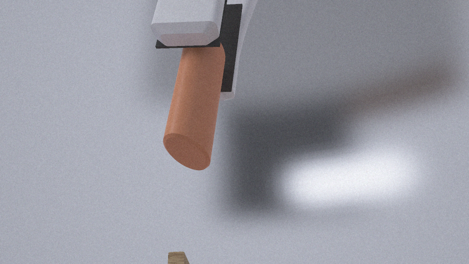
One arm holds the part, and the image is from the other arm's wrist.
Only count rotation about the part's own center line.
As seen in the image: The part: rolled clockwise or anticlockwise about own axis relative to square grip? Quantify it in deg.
9° anticlockwise
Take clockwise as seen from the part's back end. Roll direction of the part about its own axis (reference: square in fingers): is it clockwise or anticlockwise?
Clockwise
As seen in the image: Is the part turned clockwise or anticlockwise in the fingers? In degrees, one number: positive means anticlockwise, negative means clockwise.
9
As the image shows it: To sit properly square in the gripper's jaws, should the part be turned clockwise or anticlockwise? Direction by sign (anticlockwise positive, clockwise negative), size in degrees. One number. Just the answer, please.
-9
